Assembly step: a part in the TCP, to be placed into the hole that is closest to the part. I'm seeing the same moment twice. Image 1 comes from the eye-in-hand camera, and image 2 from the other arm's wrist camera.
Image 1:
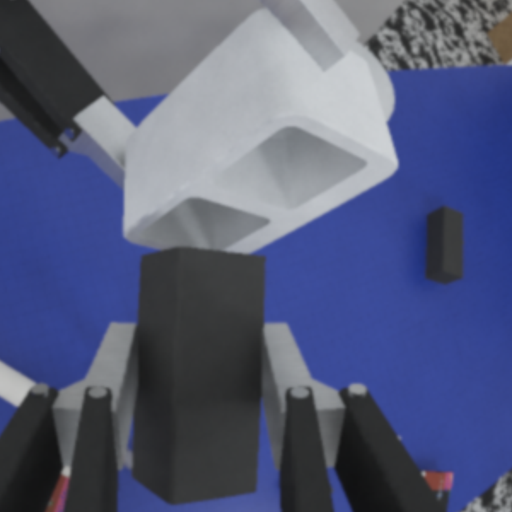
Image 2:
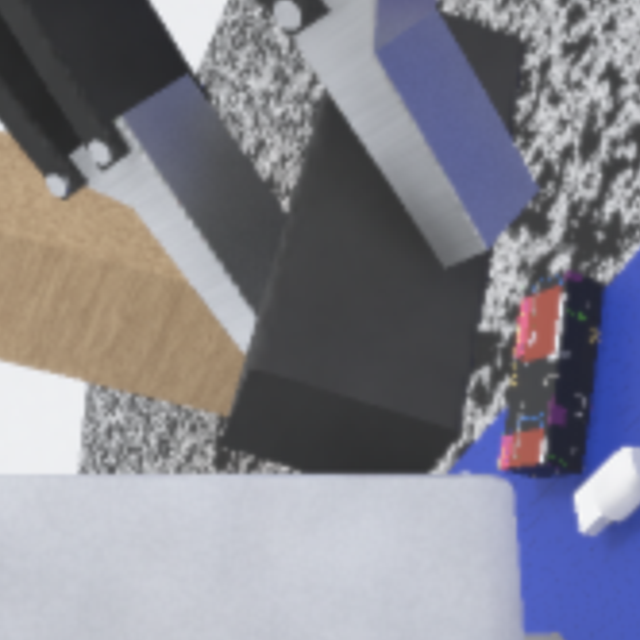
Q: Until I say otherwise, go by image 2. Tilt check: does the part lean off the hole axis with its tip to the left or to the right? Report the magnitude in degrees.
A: 15° left
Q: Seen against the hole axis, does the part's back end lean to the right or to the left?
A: Right
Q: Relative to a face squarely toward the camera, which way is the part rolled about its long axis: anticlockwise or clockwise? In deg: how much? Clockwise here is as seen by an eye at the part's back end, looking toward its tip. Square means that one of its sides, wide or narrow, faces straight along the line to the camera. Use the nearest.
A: 8° anticlockwise
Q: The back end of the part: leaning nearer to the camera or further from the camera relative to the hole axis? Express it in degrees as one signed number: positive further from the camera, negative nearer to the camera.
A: 7
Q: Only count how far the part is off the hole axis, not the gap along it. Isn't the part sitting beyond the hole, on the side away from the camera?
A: No
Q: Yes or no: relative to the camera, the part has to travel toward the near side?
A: No
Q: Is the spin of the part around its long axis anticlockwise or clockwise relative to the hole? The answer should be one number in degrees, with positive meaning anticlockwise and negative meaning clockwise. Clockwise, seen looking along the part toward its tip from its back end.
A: 7
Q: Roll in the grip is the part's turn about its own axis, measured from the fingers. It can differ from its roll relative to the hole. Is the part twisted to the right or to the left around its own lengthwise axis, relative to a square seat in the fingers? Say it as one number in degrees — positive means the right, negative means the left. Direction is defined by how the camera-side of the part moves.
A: -29
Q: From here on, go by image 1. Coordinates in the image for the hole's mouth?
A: (203, 228)
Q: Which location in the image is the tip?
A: (201, 256)
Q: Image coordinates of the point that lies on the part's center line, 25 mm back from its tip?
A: (198, 331)
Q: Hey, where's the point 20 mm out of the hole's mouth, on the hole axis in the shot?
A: (206, 283)
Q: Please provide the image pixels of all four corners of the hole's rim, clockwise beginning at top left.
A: (134, 236), (191, 194), (275, 220), (213, 255)
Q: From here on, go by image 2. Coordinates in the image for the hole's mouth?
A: (339, 513)
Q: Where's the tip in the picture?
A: (332, 440)
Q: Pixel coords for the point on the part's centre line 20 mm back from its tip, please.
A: (360, 328)
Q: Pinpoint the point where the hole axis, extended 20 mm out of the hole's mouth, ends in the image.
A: (334, 388)
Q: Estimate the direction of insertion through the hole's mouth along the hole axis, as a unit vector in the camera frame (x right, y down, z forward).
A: [0.00, 0.94, -0.35]
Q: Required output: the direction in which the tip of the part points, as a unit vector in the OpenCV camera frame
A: [-0.27, 0.87, -0.41]
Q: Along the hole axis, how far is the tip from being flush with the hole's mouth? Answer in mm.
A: 10.8 mm
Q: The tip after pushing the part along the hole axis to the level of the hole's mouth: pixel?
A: (335, 509)
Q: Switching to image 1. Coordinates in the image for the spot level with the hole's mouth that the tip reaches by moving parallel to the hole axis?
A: (199, 226)
